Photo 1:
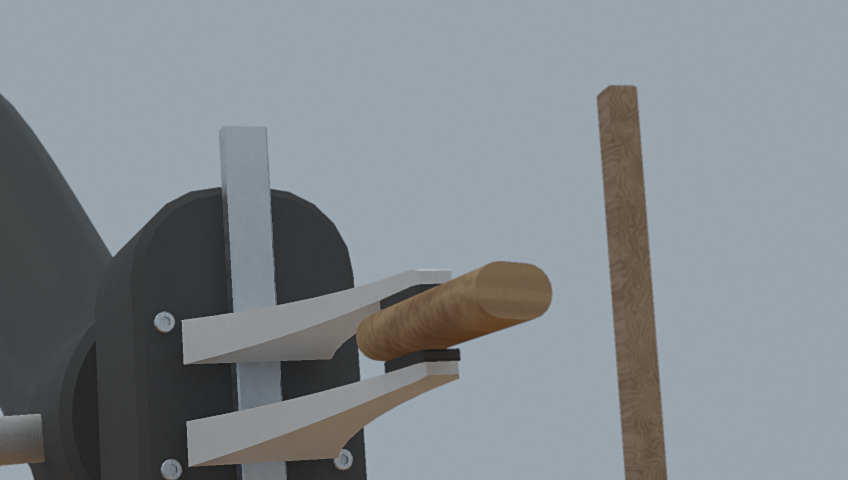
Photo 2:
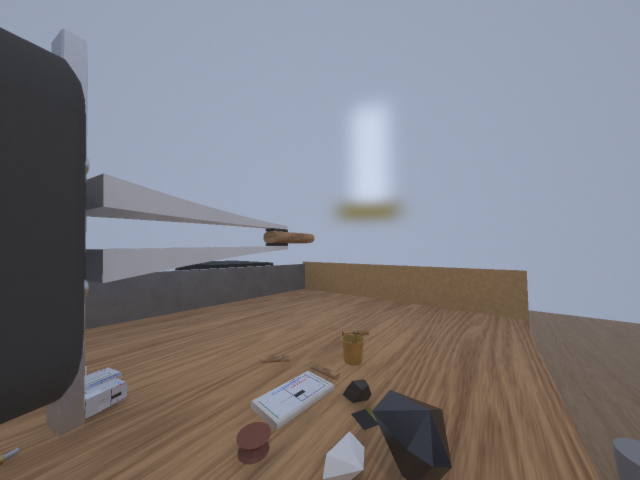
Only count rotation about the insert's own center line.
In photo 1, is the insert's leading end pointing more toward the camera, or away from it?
Toward

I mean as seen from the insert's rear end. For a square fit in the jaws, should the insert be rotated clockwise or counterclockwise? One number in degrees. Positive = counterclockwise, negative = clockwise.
-5.4
